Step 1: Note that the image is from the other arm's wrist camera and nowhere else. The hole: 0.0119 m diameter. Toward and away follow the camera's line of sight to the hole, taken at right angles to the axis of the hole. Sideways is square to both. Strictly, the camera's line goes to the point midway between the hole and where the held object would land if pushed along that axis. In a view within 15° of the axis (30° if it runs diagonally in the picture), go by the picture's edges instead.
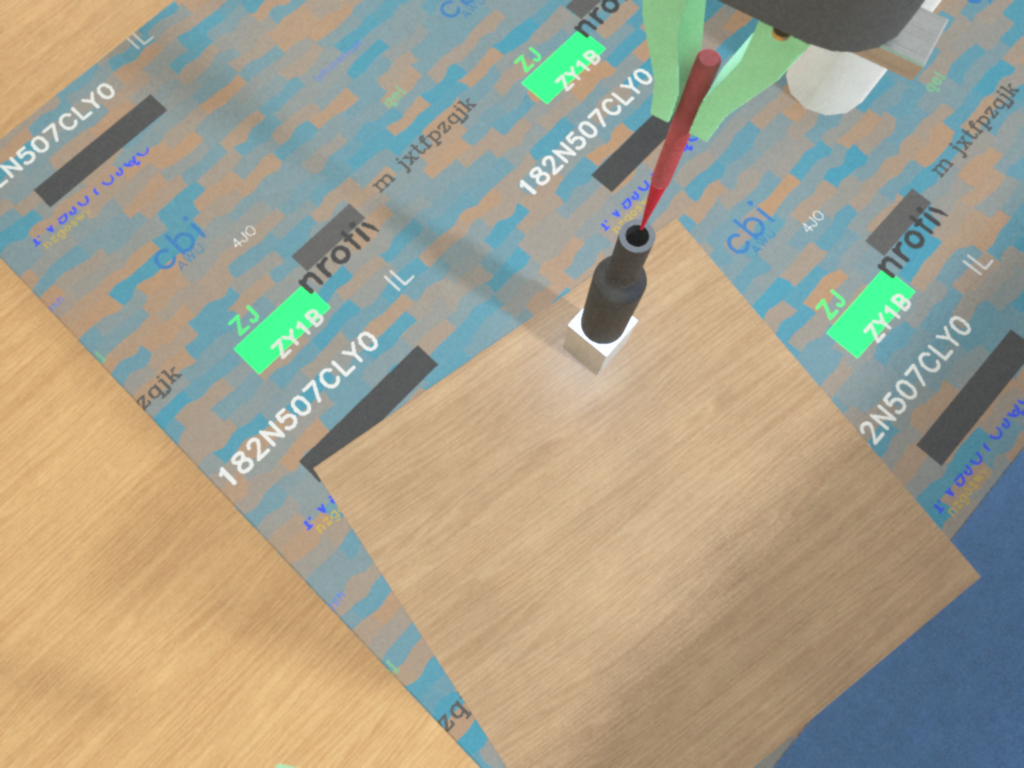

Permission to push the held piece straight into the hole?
Yes. It's lined up and straight, so slide it straight in.
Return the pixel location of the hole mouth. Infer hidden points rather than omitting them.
(637, 235)
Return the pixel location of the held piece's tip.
(641, 228)
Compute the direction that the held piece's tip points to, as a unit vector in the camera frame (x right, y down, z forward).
[0.01, 0.23, 0.97]
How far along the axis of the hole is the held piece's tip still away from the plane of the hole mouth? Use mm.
6.4 mm
